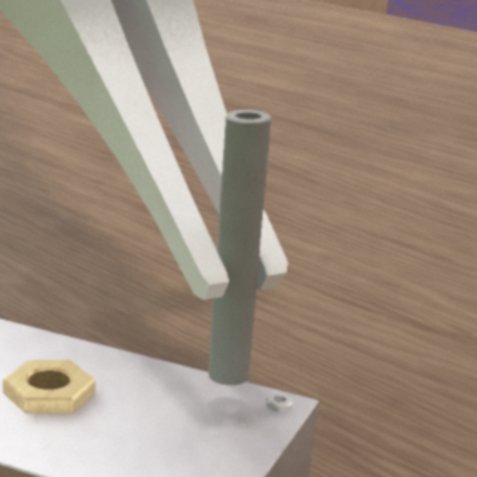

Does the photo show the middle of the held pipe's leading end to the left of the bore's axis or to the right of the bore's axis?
Right

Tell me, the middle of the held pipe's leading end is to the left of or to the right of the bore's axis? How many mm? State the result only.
Right, 32 mm

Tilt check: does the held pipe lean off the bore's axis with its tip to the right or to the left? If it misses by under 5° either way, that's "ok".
ok

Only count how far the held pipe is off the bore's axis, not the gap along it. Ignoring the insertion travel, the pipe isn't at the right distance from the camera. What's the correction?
Move it farther from the camera.

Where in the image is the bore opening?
[48, 378]

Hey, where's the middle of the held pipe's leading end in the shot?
[228, 375]

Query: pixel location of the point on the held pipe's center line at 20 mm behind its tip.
[236, 269]

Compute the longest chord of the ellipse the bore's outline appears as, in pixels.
42 px

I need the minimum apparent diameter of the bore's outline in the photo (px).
21 px

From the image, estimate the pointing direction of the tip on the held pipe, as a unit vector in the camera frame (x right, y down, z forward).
[0.00, 0.87, 0.49]

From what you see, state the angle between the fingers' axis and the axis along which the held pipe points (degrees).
62°

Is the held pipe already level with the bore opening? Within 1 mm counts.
No

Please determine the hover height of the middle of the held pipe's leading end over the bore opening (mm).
3 mm

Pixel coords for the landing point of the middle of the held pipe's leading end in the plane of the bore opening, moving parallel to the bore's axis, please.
[227, 391]

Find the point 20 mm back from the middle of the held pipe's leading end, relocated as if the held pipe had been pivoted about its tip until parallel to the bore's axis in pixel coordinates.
[237, 269]

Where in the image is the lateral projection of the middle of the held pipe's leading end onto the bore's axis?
[48, 362]
